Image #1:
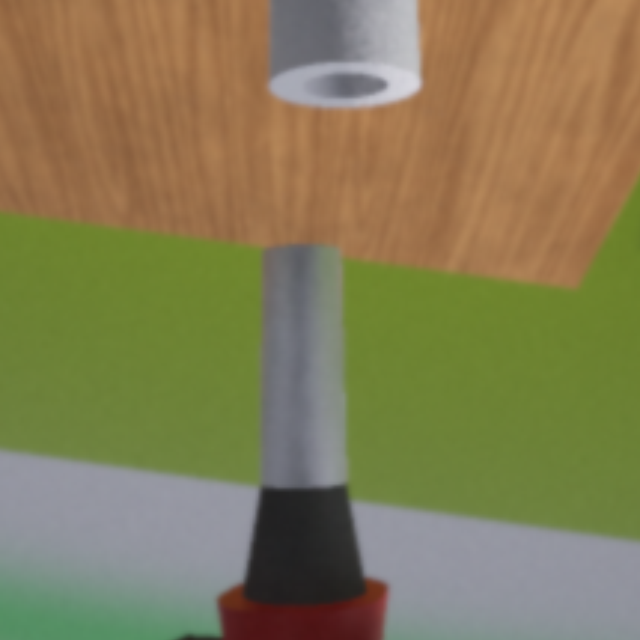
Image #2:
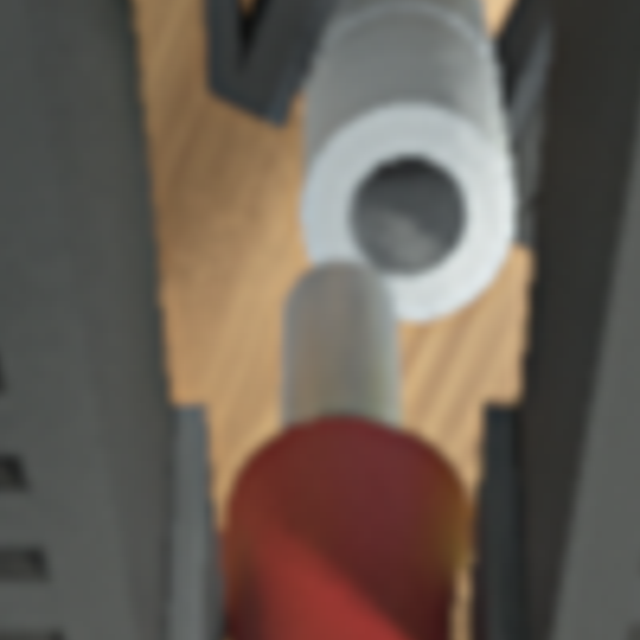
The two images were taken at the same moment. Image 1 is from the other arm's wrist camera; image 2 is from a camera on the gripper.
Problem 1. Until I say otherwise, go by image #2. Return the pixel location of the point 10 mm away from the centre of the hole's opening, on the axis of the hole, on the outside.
(411, 286)

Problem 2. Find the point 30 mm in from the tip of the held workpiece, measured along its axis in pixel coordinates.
(343, 588)

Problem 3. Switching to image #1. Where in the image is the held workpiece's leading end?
(301, 249)

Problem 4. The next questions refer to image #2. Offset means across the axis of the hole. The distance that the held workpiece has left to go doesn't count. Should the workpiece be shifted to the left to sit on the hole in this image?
No

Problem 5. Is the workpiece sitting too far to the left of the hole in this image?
Yes

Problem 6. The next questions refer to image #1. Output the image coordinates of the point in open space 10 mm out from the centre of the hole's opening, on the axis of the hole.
(347, 196)

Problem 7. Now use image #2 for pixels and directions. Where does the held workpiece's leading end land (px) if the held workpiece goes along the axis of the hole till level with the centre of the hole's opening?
(339, 213)

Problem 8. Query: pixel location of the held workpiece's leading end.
(340, 314)

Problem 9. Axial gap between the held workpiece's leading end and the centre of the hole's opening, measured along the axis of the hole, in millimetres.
14 mm

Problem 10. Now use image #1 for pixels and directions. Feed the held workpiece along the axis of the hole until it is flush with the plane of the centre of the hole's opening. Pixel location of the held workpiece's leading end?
(300, 92)

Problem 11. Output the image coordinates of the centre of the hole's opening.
(344, 86)

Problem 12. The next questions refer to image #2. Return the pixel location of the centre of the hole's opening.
(407, 217)
